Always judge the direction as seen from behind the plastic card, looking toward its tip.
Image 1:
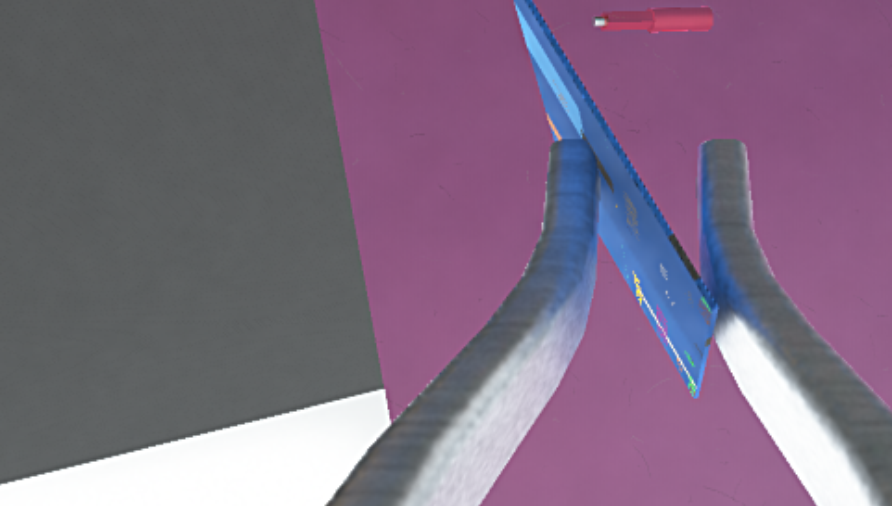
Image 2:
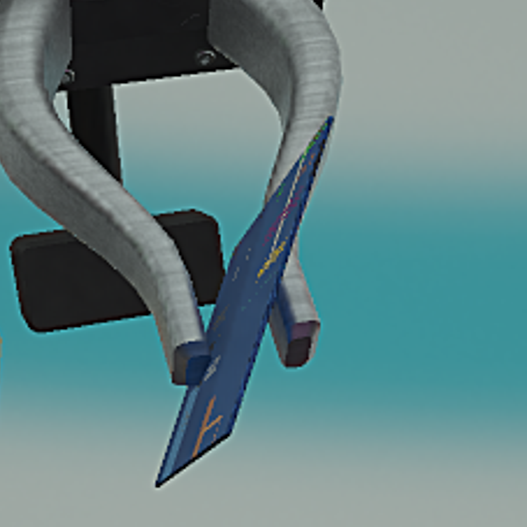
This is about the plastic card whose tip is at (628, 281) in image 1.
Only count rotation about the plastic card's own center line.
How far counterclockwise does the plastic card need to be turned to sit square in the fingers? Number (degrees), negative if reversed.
-29.9
